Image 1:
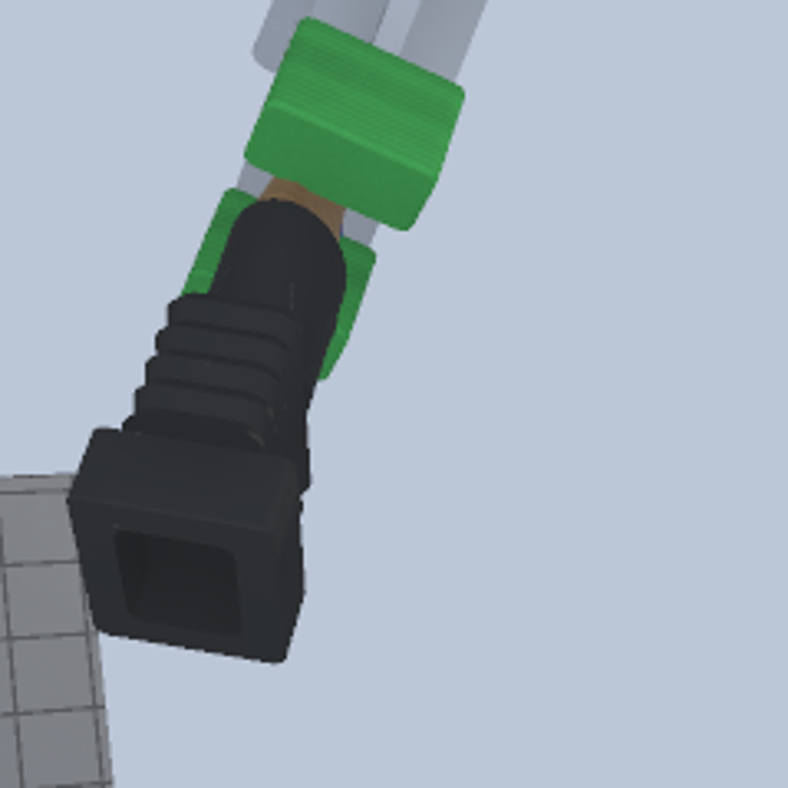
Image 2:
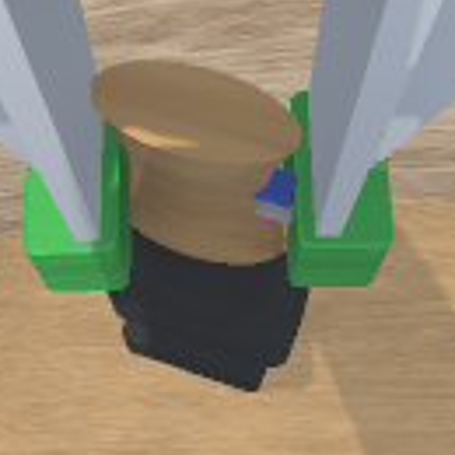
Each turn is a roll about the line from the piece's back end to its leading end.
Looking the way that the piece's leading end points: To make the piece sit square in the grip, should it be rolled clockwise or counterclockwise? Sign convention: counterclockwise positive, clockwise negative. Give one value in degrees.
20.1
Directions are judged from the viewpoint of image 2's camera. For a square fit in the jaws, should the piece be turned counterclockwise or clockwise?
counterclockwise
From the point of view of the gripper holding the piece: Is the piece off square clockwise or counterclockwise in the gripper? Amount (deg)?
clockwise, 20.1°
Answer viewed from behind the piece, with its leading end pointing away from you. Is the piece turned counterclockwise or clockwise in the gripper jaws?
clockwise
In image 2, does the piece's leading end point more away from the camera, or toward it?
away
